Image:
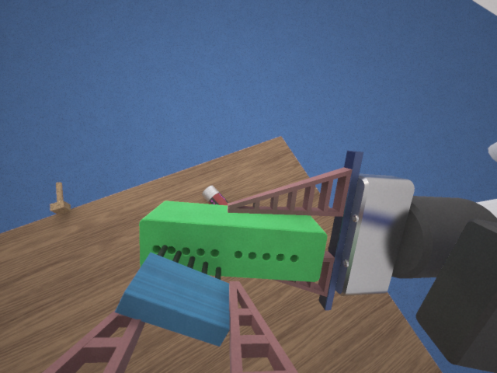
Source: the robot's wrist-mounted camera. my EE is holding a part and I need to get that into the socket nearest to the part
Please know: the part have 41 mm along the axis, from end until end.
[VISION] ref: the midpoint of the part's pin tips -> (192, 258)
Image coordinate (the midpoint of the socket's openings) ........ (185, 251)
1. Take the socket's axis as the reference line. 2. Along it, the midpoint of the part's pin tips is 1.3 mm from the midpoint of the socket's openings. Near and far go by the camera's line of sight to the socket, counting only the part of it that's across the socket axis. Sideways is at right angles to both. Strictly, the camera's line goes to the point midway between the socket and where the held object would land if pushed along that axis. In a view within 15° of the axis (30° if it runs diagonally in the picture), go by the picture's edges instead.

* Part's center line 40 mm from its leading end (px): (175, 319)
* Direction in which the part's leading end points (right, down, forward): [-0.10, -0.22, 0.97]
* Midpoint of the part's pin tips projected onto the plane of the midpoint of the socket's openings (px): (193, 257)
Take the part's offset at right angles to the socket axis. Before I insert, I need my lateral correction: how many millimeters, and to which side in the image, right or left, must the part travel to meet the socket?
4.9 mm, left
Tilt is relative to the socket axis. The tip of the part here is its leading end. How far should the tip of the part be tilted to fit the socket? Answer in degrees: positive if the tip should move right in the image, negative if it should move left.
+4°
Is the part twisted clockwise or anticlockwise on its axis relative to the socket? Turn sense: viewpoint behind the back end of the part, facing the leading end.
Clockwise
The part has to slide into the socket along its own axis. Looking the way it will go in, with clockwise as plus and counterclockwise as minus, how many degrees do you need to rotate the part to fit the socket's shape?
-23°
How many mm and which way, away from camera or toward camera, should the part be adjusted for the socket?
1.6 mm toward the camera.
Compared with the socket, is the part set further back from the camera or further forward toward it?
Further back
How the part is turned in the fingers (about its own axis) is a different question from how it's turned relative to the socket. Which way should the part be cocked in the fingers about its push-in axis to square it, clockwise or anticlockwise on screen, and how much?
anticlockwise, 23°
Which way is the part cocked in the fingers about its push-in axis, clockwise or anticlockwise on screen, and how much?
clockwise, 23°
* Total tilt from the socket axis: 4 deg
